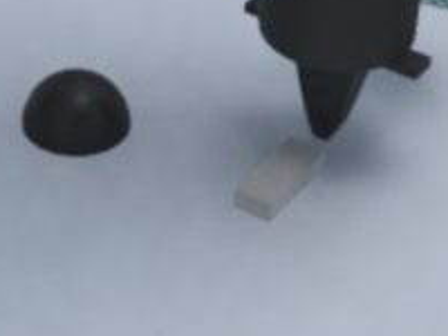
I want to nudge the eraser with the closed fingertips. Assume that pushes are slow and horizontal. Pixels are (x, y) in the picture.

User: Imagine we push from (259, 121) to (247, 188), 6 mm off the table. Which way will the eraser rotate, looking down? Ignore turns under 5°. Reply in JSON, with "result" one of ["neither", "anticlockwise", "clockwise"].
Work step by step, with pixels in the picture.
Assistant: In the picture, it goes mostly down.
The center of mass is at (279, 178).
The push's line passes left of the center of mass.
Pushing down, left of the center of mass, turns it counterclockwise.
Answer: {"result": "anticlockwise"}
